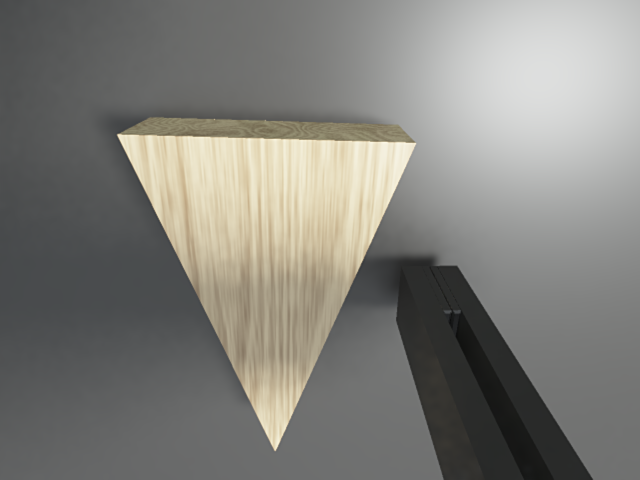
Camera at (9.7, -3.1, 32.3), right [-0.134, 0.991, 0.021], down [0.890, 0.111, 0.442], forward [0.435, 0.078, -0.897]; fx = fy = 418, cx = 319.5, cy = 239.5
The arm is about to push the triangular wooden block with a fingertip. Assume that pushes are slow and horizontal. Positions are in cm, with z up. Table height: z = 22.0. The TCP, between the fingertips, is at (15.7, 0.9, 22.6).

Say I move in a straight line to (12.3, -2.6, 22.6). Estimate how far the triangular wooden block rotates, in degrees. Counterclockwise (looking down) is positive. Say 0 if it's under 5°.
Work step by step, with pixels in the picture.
The push goes from (425, 293) to (318, 160).
In the picture, it goes mostly up.
The center of mass is at (274, 252). Projected to the push's height, it's at (275, 246).
The push's line passes right of the center of mass.
Pushing up, right of the center of mass, turns it counterclockwise.
Answer: 30

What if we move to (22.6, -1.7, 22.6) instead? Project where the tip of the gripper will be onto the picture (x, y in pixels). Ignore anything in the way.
(304, 452)

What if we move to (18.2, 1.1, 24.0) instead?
(425, 399)
